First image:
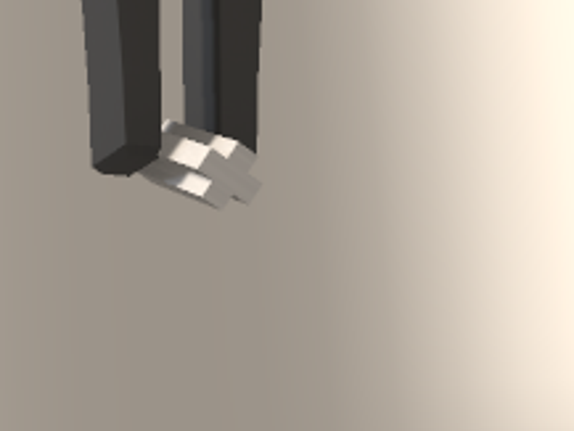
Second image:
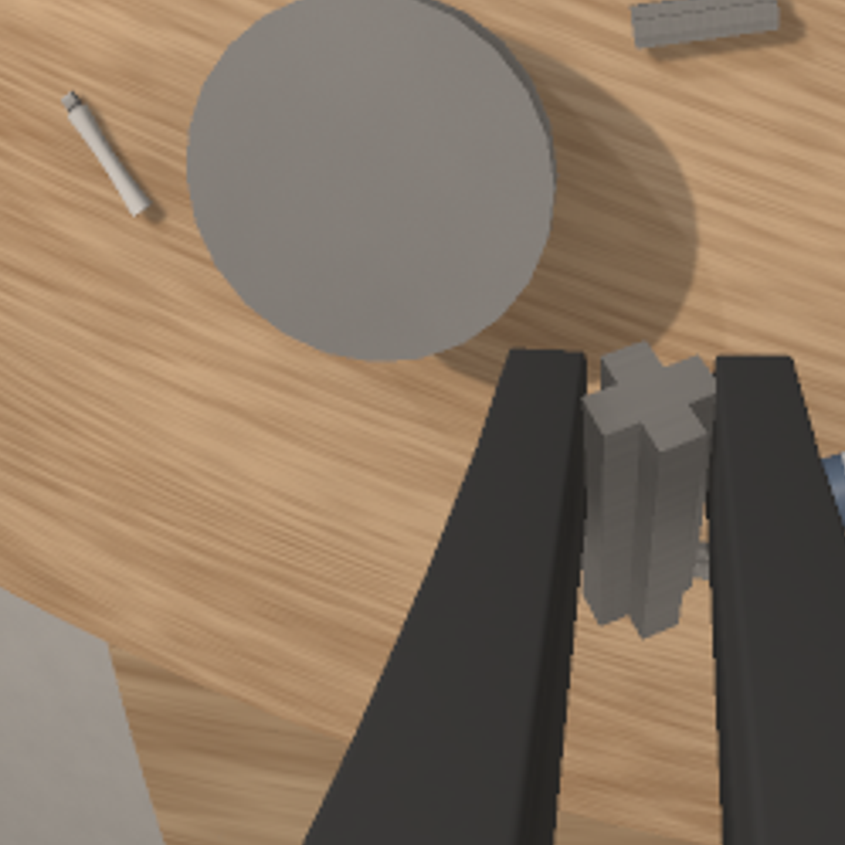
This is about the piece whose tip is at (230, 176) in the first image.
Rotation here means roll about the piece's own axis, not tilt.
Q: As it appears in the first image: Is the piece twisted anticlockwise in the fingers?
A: No
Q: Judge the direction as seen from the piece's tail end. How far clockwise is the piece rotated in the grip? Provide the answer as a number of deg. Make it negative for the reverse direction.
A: -28.1
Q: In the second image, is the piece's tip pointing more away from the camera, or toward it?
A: Away
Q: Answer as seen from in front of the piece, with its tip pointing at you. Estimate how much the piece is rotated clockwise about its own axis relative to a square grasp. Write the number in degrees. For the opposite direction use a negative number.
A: 28.1
